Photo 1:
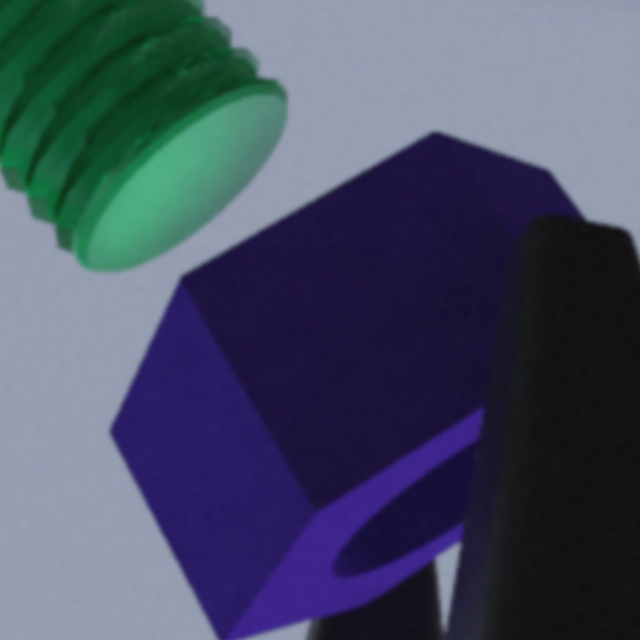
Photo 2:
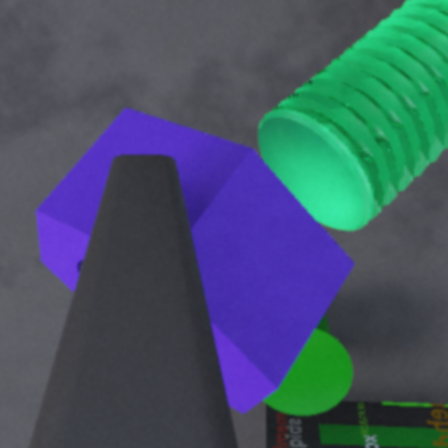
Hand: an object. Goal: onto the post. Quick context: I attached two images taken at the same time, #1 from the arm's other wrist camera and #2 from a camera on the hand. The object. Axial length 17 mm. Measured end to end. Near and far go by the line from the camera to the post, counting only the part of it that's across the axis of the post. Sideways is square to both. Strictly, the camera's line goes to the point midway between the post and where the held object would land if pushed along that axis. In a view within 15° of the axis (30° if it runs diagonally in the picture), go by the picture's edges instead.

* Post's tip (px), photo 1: (191,185)
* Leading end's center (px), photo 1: (336,291)
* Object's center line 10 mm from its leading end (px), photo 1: (408,404)
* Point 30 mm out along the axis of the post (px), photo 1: (473,495)
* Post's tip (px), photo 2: (308,174)
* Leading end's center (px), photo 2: (223,210)
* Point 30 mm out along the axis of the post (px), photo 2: (138,321)
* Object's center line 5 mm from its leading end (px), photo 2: (201,239)
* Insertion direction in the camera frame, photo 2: [0.74, -0.55, 0.38]
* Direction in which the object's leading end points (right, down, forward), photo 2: [0.58, -0.69, 0.43]
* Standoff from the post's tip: 12.6 mm
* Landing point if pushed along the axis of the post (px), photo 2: (290,154)
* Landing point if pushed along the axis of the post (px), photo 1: (225,171)
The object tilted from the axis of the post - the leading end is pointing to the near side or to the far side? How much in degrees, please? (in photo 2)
Far side, 1°
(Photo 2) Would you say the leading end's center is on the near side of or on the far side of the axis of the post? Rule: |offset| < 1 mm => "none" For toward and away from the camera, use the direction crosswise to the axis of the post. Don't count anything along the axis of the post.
none
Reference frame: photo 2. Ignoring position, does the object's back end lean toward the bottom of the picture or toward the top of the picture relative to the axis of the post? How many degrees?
Down, 12°
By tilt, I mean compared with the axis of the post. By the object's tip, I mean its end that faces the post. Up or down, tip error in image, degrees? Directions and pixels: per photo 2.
Up 12°
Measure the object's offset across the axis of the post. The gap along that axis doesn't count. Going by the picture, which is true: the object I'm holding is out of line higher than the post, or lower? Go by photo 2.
higher
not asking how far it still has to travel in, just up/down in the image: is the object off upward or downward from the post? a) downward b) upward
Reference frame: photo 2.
b
